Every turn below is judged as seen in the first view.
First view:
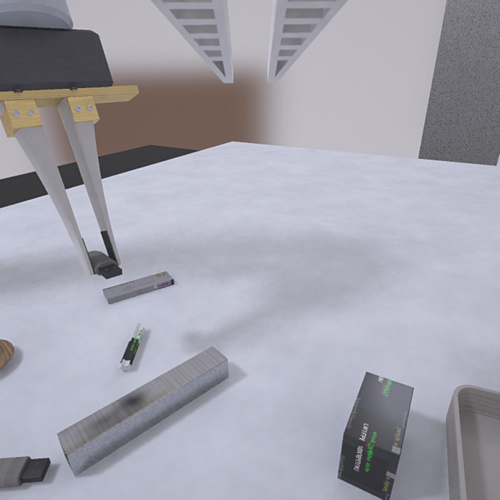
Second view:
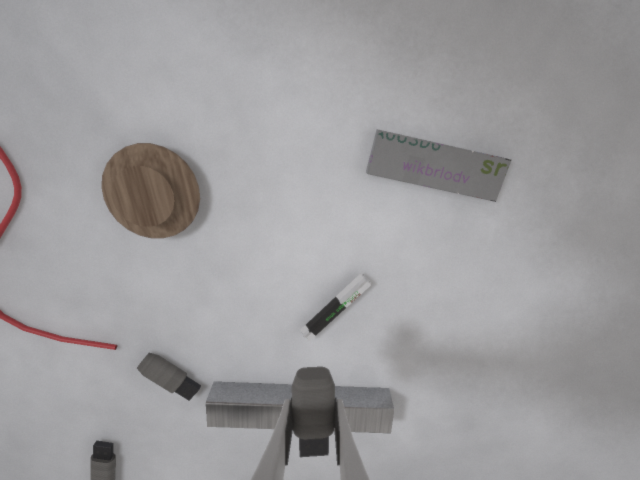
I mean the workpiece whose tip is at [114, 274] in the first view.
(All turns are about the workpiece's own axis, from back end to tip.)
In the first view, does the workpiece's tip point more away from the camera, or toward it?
toward
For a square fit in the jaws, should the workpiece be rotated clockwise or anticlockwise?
anticlockwise
